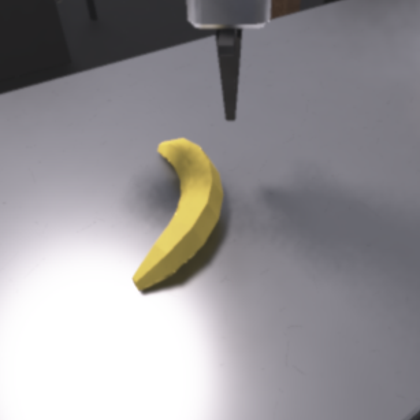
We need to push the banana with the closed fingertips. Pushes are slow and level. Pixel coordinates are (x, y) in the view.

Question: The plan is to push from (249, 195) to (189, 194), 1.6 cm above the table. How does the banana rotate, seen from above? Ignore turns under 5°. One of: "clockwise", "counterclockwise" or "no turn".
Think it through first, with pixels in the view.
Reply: In the view, it goes mostly left.
The center of mass is at (189, 196).
The push's line passes through the center of mass.
Pushing left, through the center of mass, slides it with almost no turn.
Answer: no turn
